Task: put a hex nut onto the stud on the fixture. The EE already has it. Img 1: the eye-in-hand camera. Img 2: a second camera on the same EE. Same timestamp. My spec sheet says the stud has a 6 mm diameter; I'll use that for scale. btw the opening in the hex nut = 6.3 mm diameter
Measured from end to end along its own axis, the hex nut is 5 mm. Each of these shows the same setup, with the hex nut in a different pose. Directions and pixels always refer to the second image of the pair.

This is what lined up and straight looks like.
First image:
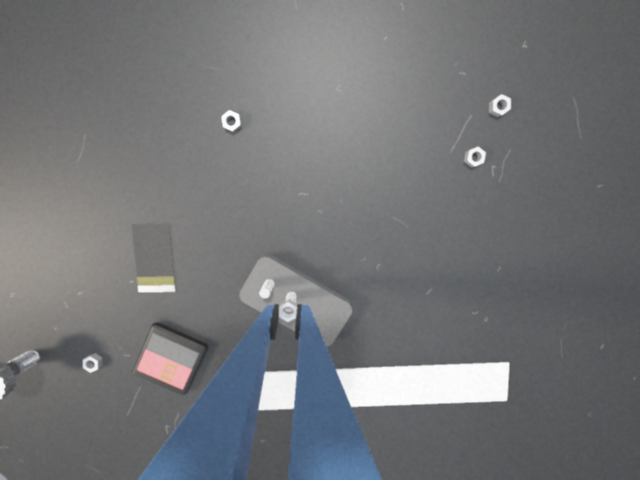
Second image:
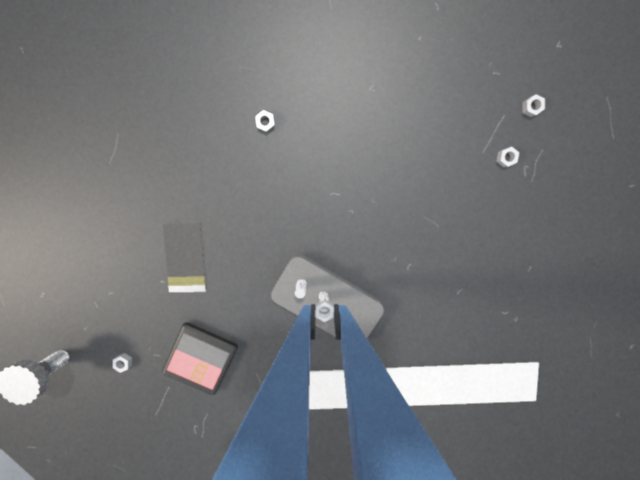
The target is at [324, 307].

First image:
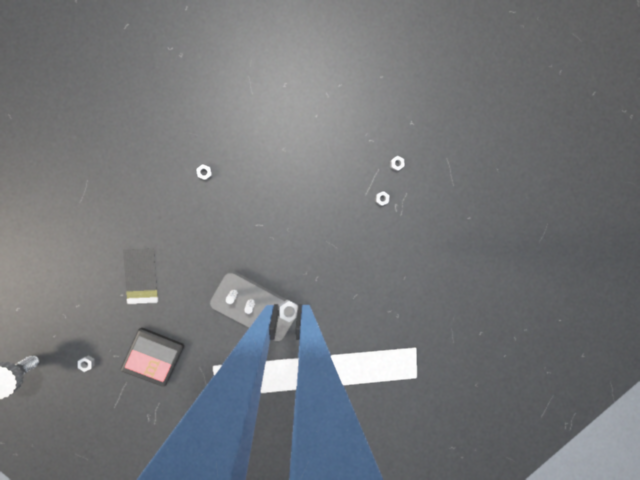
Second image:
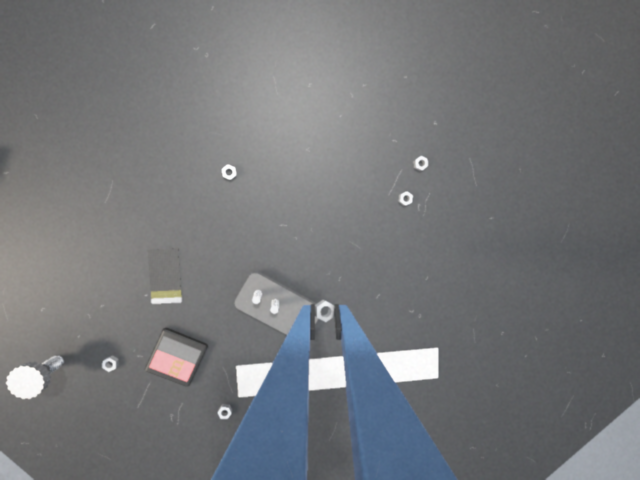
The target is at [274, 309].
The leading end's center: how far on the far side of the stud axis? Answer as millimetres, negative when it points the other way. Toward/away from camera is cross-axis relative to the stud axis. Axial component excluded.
-16.7
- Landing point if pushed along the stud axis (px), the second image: [312, 283]

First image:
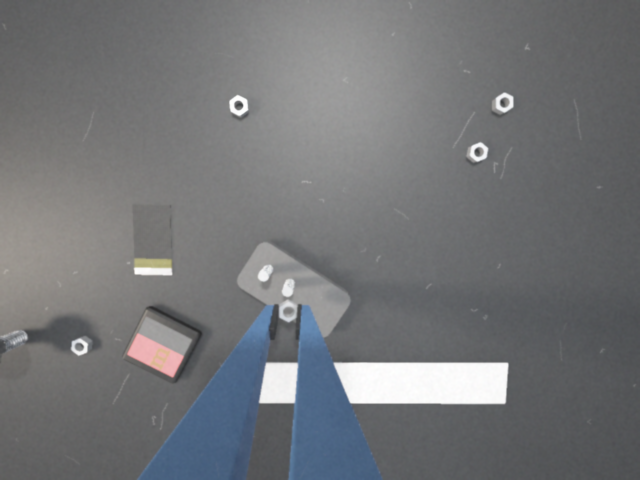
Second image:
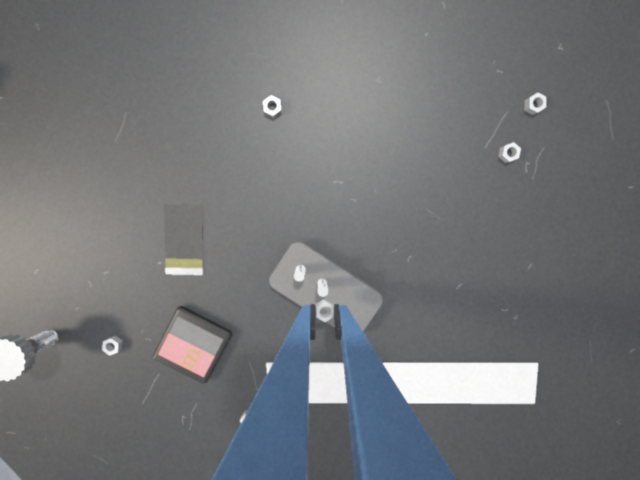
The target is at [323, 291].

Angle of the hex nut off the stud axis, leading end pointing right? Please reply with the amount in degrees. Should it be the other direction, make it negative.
-10

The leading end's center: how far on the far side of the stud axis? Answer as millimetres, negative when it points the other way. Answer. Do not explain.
9.5
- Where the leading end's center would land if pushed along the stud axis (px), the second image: [323, 308]
